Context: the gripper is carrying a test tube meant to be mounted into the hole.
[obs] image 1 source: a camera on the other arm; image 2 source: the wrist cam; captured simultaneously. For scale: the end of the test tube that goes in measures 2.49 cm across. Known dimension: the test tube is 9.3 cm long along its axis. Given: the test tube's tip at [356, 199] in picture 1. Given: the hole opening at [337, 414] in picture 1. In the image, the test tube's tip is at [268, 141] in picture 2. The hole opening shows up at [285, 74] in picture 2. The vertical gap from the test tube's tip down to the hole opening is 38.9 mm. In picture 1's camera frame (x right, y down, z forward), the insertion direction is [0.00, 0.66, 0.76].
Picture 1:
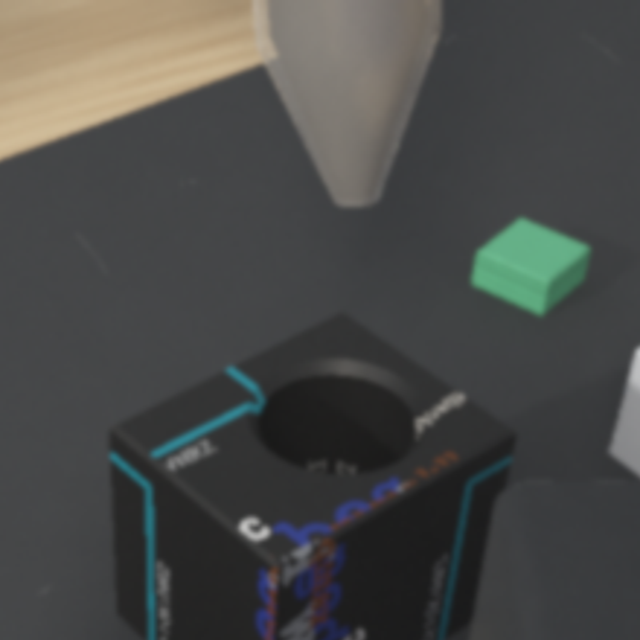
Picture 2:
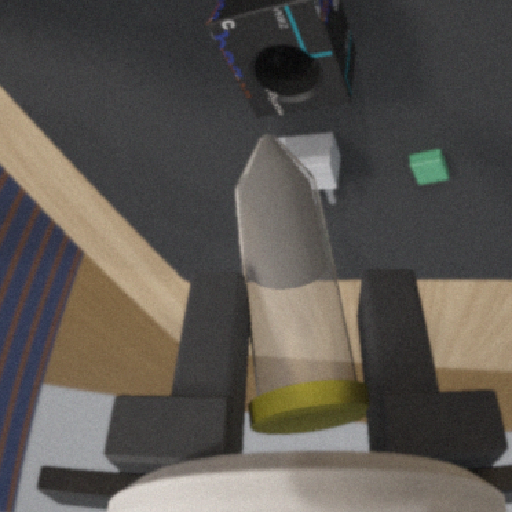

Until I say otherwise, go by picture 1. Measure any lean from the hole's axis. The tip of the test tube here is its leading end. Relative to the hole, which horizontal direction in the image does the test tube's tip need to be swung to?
Left
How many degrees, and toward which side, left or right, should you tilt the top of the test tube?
8 degrees, right
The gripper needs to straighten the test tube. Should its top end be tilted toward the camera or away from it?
toward
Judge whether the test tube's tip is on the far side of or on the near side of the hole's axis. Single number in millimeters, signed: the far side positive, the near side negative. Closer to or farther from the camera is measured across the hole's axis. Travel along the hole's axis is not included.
-0.2
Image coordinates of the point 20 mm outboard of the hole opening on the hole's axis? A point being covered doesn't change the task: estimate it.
[347, 310]
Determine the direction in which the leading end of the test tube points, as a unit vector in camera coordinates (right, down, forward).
[0.11, 0.82, 0.57]
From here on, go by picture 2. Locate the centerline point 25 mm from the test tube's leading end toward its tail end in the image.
[277, 196]
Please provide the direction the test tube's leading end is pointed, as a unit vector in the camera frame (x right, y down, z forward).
[-0.14, -0.91, 0.39]
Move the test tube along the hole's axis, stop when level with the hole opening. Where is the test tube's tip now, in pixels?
[285, 74]
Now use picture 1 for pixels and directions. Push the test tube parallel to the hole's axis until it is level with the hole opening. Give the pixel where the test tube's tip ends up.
[336, 415]
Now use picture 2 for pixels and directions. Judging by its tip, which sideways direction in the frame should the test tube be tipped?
Right
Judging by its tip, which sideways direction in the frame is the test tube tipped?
Left
